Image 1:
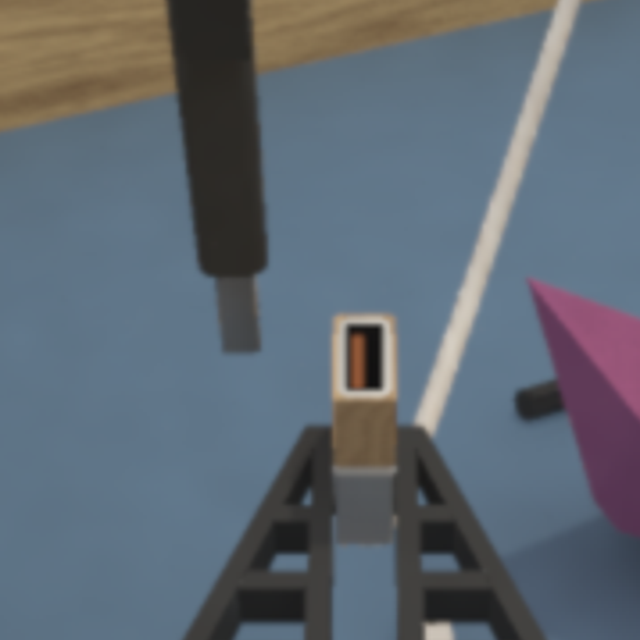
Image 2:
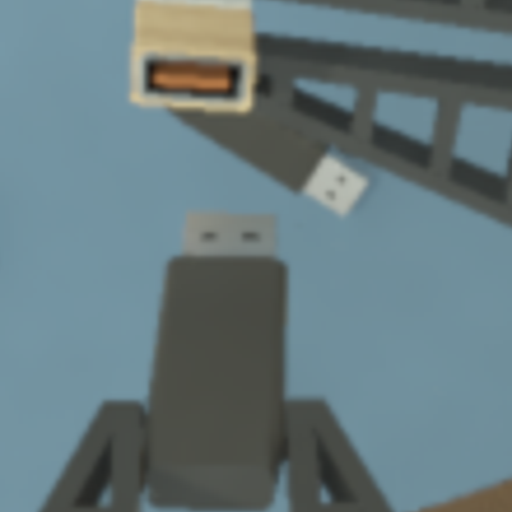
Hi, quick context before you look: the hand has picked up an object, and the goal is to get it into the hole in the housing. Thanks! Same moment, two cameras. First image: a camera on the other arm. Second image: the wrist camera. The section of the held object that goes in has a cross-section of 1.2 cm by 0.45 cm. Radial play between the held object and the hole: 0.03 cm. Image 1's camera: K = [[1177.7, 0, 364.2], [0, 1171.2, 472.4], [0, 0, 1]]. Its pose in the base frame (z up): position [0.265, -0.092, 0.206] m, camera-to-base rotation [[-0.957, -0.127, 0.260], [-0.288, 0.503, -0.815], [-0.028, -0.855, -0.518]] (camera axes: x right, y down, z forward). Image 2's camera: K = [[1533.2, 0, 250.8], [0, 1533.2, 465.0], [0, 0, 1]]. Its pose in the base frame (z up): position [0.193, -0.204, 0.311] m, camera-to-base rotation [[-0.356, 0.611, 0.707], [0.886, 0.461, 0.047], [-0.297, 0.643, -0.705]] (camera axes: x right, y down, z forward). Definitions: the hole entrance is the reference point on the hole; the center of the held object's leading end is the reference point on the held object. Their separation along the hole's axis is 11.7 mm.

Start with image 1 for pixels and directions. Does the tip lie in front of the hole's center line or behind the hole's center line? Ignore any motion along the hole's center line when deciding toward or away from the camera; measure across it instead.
In front

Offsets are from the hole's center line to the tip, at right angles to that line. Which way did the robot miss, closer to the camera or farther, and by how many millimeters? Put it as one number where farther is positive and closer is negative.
-5.2 mm

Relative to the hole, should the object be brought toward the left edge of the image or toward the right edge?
It should be brought toward the right edge.

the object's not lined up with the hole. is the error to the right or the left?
to the left

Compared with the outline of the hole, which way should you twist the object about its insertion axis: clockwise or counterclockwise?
Twist it clockwise.

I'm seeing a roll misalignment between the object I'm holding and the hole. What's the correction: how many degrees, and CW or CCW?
5.1° CW

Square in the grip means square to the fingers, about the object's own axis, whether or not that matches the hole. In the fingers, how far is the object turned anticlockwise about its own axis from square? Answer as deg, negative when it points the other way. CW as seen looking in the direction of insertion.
0.0

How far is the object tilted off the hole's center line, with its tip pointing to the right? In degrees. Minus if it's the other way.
-0.4

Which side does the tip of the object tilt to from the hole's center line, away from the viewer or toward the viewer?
Toward
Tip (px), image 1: (241, 322)
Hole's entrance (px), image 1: (364, 356)
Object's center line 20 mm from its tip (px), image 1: (227, 176)
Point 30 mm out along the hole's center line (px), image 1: (364, 162)
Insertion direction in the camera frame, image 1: [0.00, 0.64, 0.77]
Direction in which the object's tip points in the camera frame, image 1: [0.00, 0.69, 0.72]
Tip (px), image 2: (231, 226)
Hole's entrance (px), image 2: (192, 78)
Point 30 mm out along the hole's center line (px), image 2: (192, 205)
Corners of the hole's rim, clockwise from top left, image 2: (145, 57), (242, 64), (238, 99), (143, 93)
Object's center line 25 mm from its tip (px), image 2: (222, 341)
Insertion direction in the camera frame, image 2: [-0.03, -0.68, 0.74]
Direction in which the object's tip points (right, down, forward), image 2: [0.04, -0.67, 0.74]
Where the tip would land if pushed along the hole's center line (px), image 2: (230, 178)
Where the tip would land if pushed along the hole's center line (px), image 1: (248, 390)
